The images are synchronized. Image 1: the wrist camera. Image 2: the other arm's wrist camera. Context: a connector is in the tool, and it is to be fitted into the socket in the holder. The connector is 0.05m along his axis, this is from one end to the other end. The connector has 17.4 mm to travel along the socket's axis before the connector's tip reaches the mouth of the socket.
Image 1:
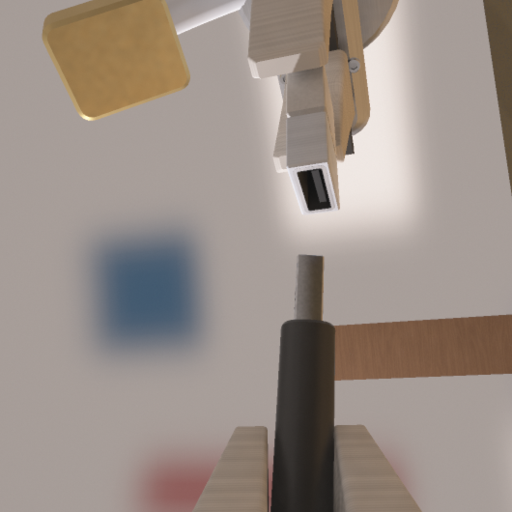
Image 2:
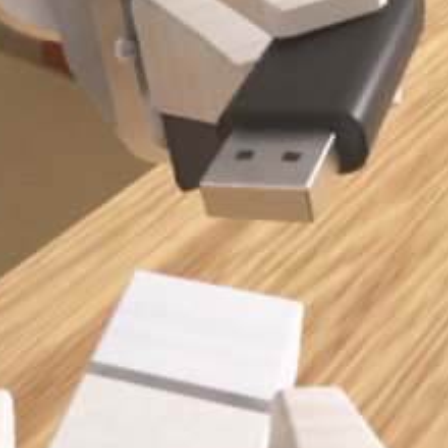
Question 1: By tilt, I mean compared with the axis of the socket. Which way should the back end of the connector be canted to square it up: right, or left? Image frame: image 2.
It should be canted left.
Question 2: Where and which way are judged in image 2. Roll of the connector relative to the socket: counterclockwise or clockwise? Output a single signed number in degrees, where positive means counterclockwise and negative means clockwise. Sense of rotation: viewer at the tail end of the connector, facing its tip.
-13
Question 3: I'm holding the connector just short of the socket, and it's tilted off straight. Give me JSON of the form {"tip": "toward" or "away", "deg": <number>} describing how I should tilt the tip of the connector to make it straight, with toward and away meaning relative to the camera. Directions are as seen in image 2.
{"tip": "toward", "deg": 6}
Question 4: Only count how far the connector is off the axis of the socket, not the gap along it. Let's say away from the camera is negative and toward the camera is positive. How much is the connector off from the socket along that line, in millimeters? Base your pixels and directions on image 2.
+2 mm
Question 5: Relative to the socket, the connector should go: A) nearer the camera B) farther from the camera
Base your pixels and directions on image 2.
B
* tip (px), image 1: (309, 268)
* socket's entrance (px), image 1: (314, 190)
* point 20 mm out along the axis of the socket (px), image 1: (318, 279)
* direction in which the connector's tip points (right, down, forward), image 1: [0.06, -0.91, 0.42]
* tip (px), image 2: (254, 203)
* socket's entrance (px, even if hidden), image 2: (214, 318)
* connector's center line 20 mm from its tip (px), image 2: (308, 108)
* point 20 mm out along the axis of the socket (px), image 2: (255, 202)
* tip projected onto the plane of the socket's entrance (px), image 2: (218, 305)
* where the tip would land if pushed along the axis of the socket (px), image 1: (307, 192)
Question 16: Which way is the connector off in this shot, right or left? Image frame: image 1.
It's off to the left.
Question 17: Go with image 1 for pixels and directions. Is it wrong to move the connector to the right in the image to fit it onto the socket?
No
